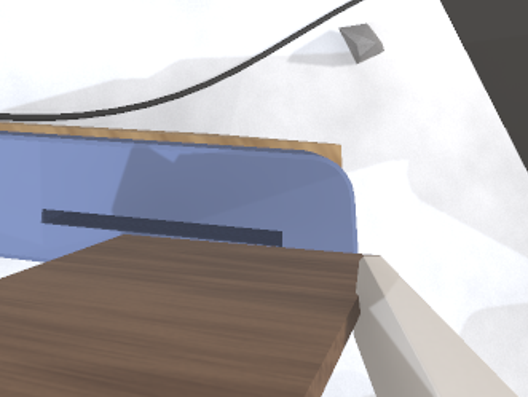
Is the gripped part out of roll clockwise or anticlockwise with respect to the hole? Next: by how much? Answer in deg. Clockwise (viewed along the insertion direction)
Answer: 3° anticlockwise
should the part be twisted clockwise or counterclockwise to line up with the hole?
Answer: clockwise
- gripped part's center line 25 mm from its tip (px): (197, 276)
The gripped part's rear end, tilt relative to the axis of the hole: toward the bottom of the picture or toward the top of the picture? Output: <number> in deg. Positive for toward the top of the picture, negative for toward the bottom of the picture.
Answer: -1
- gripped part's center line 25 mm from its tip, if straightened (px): (235, 276)
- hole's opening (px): (156, 227)
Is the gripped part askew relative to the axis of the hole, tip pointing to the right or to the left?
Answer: right
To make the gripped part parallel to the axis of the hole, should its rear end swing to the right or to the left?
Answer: right
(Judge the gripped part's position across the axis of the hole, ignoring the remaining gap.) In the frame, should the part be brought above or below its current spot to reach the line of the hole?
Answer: Above
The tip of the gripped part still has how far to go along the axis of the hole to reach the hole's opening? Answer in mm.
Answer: Unclear when looking along the axis: probably 0 to 14 mm. A side view would settle it.
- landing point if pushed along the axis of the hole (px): (241, 243)
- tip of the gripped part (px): (240, 249)
